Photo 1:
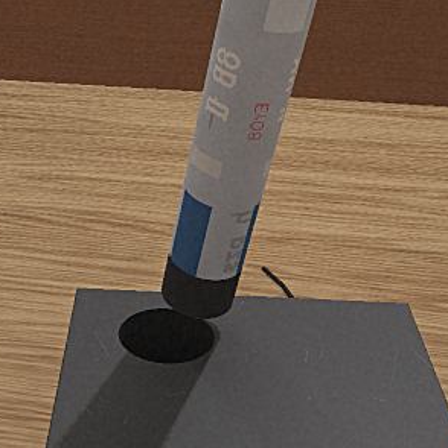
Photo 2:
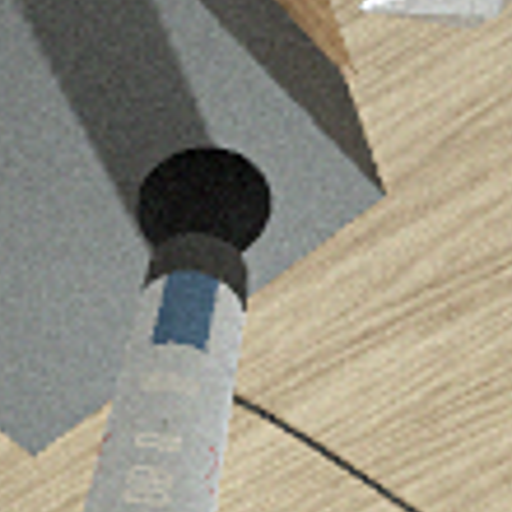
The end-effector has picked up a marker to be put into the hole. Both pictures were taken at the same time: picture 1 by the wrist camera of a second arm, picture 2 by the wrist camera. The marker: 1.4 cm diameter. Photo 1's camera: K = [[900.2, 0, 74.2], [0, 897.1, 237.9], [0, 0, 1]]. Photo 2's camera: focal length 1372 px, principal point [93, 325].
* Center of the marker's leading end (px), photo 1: [195, 298]
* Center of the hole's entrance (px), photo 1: [166, 334]
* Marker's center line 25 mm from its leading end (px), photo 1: [222, 191]
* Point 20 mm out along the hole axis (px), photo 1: [170, 244]
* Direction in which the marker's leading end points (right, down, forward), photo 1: [-0.11, 0.80, 0.59]
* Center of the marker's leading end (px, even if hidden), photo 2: [198, 273]
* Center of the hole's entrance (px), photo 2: [204, 207]
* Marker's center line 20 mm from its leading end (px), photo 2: [180, 361]
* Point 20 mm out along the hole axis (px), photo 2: [214, 288]
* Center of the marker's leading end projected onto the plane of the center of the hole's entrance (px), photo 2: [196, 251]
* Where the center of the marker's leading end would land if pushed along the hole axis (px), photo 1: [194, 322]
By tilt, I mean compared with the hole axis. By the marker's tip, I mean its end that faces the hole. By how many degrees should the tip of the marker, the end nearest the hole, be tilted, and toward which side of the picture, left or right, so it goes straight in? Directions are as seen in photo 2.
10° to the left
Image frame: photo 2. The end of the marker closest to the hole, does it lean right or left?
It leans right.
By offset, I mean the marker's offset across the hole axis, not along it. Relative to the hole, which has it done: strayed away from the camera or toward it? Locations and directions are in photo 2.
away
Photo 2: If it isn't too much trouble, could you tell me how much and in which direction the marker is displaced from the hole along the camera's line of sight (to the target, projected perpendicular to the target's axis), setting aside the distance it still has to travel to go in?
6.9 mm away from the camera
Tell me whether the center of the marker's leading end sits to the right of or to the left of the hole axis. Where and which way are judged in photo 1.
Right
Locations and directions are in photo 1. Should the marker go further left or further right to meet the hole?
left
